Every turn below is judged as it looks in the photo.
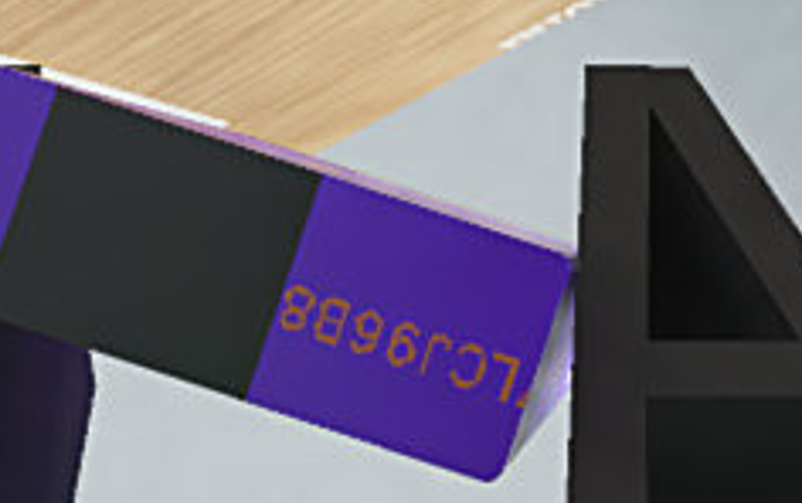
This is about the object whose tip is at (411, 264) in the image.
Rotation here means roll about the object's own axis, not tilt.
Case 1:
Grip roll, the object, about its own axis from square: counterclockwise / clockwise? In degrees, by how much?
clockwise, 18.3°
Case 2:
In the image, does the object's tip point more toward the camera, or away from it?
away
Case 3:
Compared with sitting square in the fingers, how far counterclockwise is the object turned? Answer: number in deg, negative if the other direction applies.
-18.3
